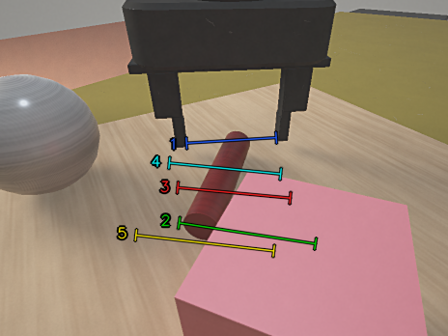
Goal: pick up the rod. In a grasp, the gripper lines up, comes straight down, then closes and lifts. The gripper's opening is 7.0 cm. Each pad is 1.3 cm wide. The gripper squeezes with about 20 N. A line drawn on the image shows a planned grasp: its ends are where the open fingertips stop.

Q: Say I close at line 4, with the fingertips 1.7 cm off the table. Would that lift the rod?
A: No.
